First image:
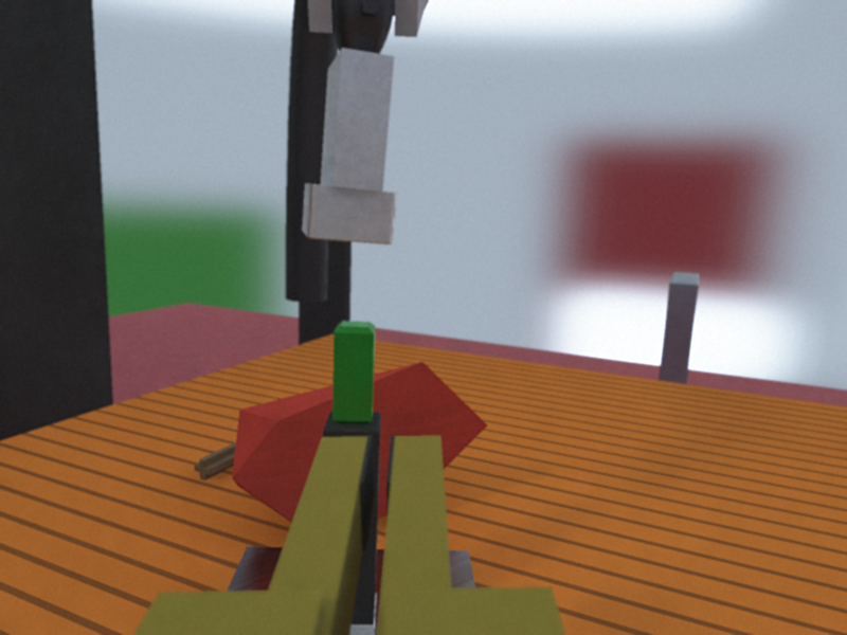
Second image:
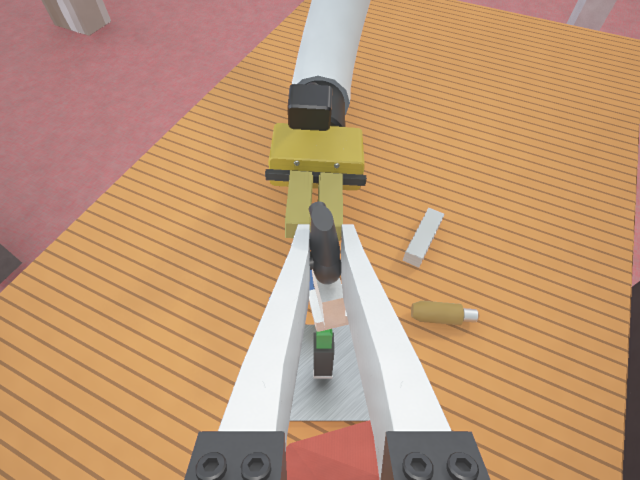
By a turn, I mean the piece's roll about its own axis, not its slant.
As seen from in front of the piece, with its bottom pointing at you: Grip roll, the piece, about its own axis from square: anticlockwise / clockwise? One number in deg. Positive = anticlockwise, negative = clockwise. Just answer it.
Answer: -13
